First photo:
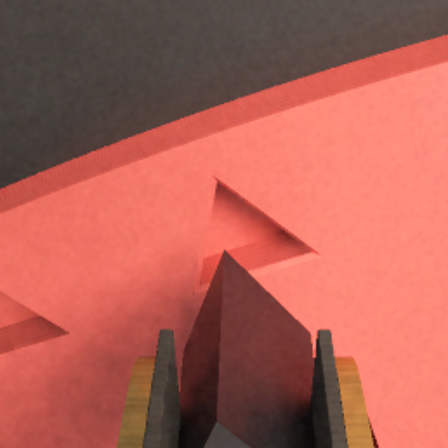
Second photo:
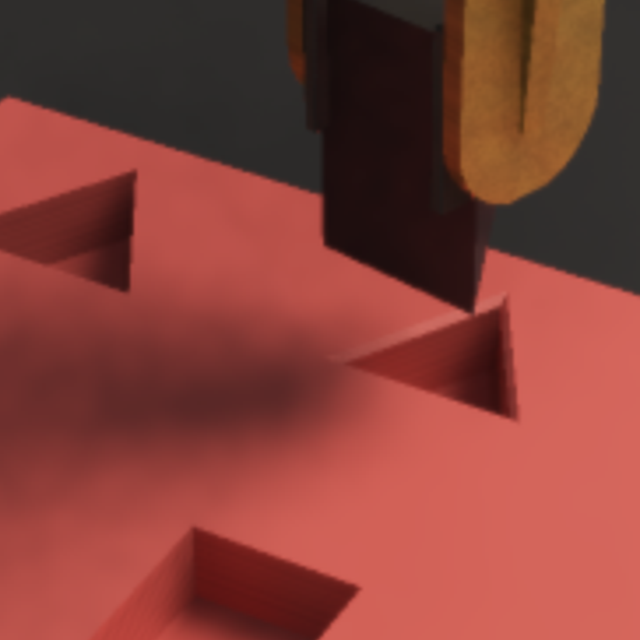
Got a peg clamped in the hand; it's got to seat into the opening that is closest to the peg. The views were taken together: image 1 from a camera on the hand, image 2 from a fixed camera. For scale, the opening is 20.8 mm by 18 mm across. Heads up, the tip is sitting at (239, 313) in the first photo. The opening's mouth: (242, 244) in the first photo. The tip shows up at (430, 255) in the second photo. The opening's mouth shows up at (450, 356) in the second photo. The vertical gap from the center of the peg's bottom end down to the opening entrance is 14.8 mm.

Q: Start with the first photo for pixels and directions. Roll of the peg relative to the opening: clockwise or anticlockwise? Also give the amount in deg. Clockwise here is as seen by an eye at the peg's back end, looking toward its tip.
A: clockwise, 10 degrees
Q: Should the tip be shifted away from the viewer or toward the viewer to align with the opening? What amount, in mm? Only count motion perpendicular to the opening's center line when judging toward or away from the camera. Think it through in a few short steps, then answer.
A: The first photo: tip at (239, 313), opening at (242, 244)
The second photo: tip at (430, 255), opening at (450, 356)
Let g be the gap along the axis, d the offset away from the first photo's camera, and s the offset to the right in the first photo
s ≈ -0.4 mm
In the first photo it looks 10.4 mm out along the axis: 0.54 g + 0.84 d = 10.4
In the second photo it looks 10.8 mm out along the axis: 0.79 g - 0.41 d - 0.45 s = 10.8
Solving: g = 14.9 mm, d = 2.8 mm
=> toward, 2.8 mm
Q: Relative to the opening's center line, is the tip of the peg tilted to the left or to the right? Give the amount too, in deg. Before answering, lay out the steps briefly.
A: Tip at (239, 313)
20 mm back along its center line: (238, 410)
If it were straight, that would be at (238, 410)
The difference has a component of 0.2 px to the right
At about 7.78 px/mm, that's 0.2 / 7.78 = 0.0 mm
Its back end leans asin(0.0 / 20) = 0° that way
=> 0 degrees
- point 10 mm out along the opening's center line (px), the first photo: (242, 279)
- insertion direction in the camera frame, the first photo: [0.00, -0.61, 0.80]
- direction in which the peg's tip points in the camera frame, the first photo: [0.00, -0.61, 0.80]
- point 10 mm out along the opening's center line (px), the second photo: (452, 283)
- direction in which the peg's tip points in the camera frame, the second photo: [-0.03, 0.80, 0.59]
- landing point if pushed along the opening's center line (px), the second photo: (429, 364)
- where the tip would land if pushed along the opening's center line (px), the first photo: (240, 258)
